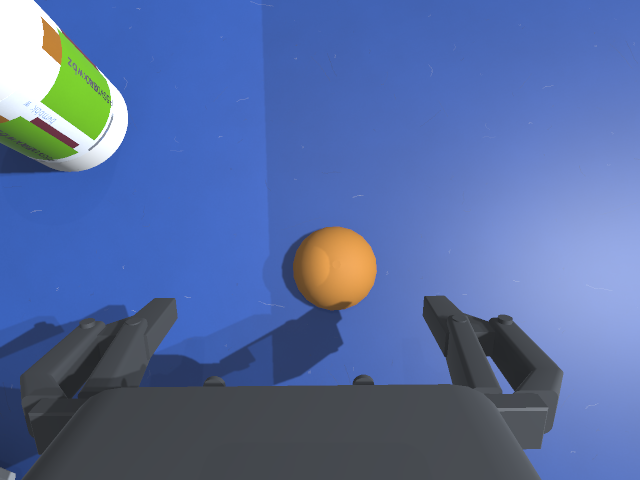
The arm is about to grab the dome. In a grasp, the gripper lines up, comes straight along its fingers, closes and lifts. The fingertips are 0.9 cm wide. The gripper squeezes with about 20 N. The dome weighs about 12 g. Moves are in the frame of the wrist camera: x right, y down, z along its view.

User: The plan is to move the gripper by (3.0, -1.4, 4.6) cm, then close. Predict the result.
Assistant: It's held firmly, and lifts cleanly.

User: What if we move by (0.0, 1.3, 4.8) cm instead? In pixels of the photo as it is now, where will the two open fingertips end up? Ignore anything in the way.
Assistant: (209, 318) and (399, 317)
